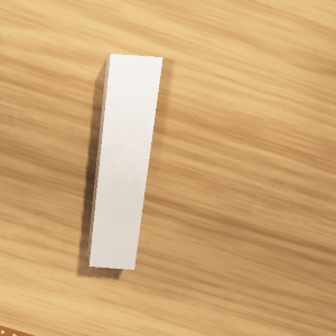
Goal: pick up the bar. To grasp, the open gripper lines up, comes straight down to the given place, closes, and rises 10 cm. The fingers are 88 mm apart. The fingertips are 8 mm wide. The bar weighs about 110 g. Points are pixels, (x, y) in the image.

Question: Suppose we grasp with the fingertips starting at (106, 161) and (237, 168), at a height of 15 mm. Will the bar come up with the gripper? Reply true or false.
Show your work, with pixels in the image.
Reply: Way in: a finger hits the bar at (108, 158).
Answer: false
